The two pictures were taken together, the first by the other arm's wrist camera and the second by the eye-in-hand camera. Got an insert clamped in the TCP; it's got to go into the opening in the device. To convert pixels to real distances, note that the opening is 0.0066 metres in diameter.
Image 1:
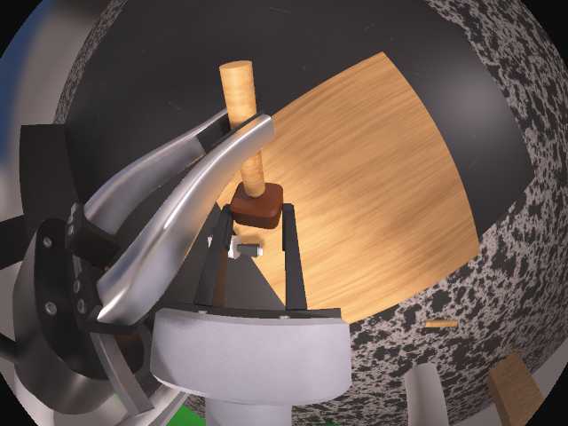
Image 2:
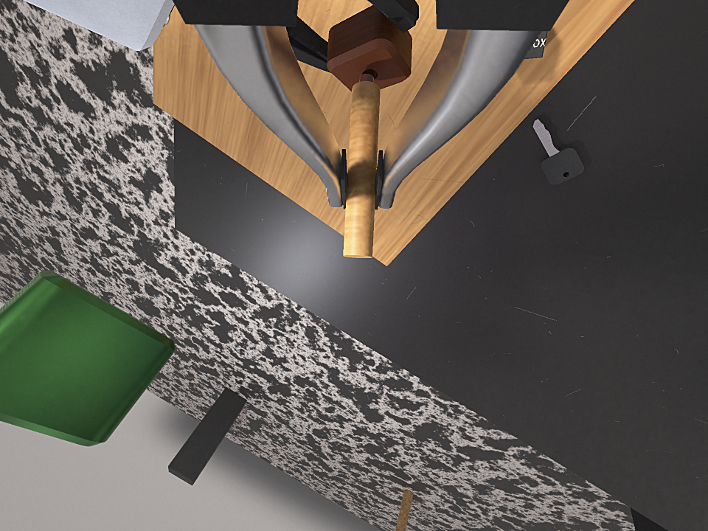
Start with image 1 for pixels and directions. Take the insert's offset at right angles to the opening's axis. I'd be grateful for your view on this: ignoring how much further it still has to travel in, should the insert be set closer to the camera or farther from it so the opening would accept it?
farther
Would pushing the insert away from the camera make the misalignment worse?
No
